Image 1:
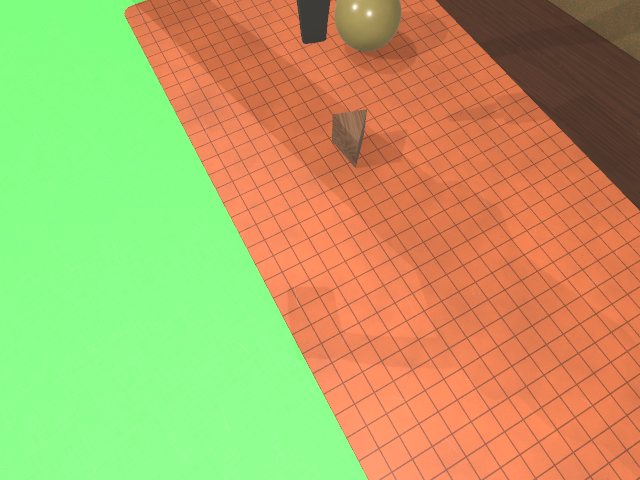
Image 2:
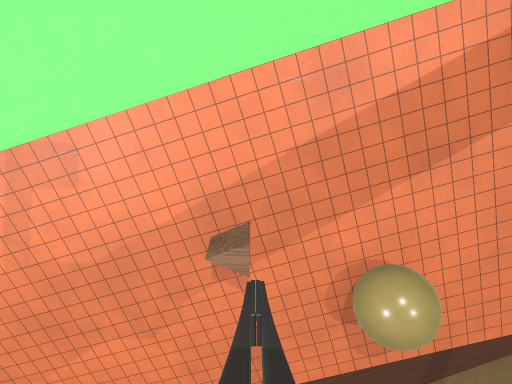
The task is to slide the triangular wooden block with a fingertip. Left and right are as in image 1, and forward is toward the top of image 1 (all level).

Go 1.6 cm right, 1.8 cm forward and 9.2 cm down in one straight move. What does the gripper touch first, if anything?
Nothing
